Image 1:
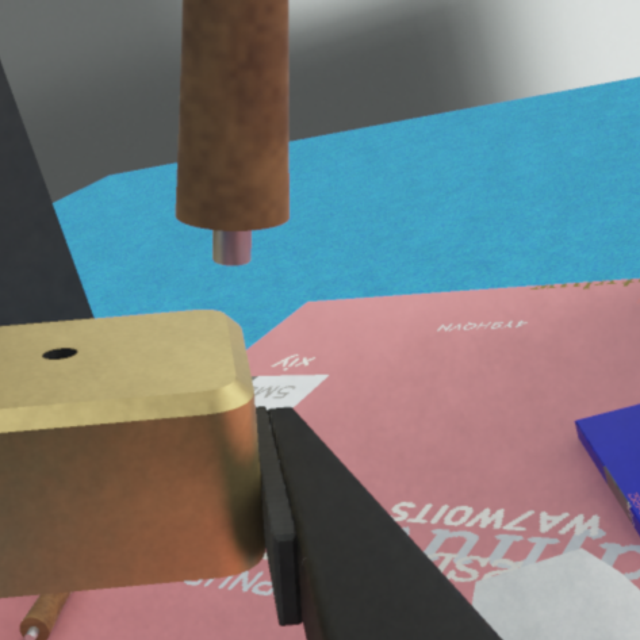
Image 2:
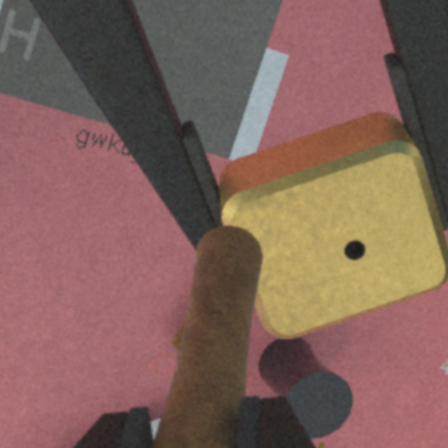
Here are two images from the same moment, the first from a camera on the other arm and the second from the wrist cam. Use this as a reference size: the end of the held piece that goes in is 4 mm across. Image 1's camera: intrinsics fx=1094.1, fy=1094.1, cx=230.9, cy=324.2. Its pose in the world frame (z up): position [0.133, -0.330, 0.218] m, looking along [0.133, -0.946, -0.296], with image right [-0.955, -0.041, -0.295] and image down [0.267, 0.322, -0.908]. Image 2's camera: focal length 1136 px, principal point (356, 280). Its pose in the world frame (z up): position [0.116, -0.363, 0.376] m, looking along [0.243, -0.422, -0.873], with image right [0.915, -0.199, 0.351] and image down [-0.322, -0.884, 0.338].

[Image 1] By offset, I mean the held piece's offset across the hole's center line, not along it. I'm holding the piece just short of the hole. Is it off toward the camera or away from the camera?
It's off toward the camera.
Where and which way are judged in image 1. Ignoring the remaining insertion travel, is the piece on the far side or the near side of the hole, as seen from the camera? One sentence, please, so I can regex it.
It is on the near side.
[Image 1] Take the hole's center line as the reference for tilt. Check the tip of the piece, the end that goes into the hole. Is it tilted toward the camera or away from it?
Away from it
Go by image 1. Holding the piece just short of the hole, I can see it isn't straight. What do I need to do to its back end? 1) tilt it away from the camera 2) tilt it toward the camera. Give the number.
1
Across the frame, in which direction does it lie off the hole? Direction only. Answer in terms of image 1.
right
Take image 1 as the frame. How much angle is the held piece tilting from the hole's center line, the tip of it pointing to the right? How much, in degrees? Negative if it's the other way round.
-5
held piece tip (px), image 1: (231, 260)
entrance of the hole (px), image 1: (60, 353)
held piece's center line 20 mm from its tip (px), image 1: (234, 61)
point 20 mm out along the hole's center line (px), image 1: (38, 187)
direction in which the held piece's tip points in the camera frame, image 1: [-0.01, 0.94, 0.35]
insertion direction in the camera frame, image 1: [0.07, 0.95, 0.31]
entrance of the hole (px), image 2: (354, 250)
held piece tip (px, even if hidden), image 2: (231, 246)
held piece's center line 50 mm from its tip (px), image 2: (209, 380)
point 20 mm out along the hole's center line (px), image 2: (370, 294)
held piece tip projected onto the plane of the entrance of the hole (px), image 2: (228, 219)
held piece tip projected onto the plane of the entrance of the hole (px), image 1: (240, 381)
